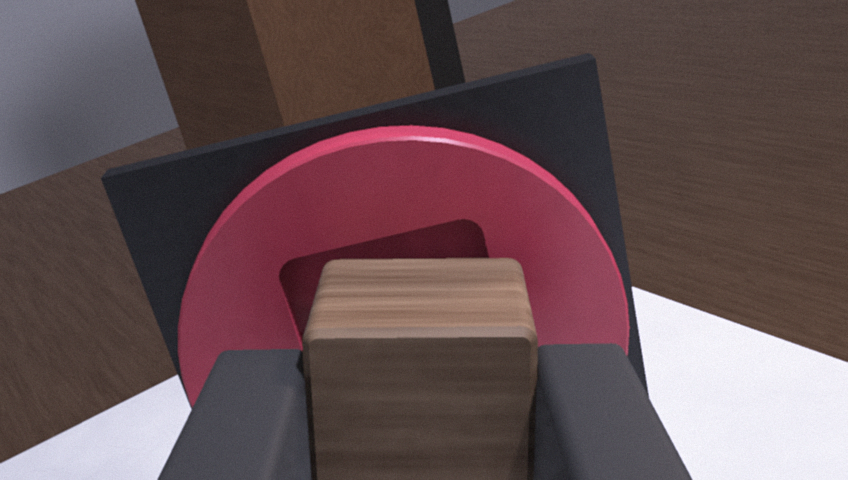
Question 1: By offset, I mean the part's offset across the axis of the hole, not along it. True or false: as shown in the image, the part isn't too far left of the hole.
True
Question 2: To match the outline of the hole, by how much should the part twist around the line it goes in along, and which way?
Anticlockwise, 12°.
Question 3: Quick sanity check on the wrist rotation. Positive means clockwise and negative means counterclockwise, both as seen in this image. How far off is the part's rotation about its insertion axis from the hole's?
12°
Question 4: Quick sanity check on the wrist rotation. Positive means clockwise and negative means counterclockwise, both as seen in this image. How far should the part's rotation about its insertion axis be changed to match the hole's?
-12°
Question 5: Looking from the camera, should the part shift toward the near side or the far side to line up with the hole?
Near side
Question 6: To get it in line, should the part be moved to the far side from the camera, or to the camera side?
To the camera side, 1.0 mm.
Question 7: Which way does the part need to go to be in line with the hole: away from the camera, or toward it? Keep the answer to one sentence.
It needs to go toward the camera.
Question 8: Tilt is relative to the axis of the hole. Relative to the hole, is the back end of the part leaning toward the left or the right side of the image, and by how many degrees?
Toward the left side, 4 degrees
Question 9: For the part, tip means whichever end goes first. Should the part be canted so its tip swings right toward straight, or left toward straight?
Left
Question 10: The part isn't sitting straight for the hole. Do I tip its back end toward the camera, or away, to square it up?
Away
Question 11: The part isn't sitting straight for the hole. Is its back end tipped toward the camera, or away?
Toward
